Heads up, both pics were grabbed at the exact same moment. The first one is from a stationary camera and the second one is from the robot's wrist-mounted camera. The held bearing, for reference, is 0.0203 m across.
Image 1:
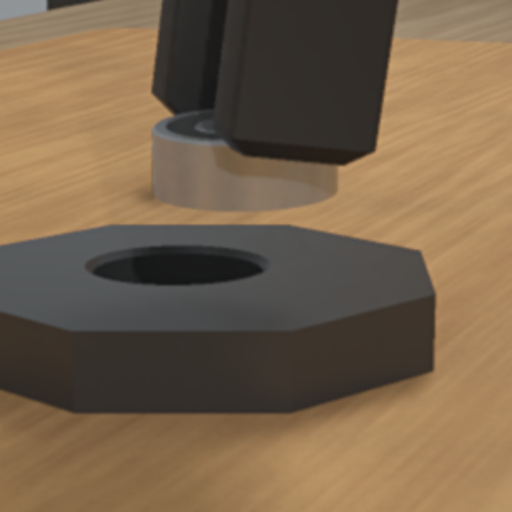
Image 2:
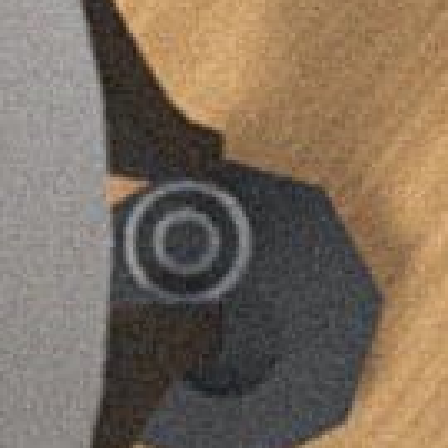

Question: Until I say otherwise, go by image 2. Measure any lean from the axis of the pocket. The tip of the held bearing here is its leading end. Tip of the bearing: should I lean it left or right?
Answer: Right.
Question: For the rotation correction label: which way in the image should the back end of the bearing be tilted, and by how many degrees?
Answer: Left, 2°
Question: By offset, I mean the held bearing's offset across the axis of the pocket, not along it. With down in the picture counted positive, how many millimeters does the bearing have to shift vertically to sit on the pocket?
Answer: 17.4 mm
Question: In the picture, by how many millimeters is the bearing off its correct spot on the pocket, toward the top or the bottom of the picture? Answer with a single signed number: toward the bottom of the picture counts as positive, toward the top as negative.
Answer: -17.4 mm
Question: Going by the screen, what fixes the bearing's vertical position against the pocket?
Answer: Bring it lower
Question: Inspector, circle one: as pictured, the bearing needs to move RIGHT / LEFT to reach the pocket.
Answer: Right
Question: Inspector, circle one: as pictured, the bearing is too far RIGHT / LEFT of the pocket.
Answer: Left
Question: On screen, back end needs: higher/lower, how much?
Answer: Lower, 2°
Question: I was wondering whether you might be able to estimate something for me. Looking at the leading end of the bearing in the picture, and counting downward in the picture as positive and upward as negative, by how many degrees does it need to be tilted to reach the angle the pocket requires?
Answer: -2°
